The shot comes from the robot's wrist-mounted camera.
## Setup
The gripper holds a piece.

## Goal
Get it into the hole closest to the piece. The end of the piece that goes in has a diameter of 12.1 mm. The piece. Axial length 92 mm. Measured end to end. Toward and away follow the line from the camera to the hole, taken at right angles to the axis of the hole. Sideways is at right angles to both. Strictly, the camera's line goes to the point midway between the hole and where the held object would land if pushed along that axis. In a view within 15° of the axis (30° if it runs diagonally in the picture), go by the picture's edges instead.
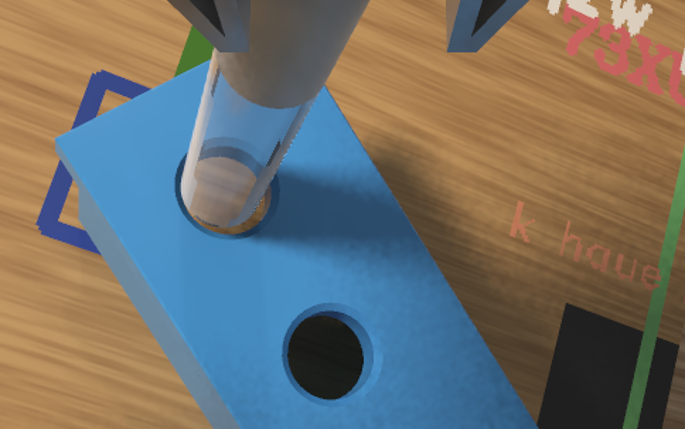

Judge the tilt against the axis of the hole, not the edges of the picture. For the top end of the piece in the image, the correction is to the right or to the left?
right

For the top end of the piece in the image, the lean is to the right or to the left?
left

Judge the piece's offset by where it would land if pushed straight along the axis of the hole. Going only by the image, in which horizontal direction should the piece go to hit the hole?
Rightward

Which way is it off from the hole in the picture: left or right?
Left

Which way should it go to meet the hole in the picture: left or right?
Right

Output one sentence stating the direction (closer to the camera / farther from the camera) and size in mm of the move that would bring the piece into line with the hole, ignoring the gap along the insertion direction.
Move it 1.8 mm farther from the camera.
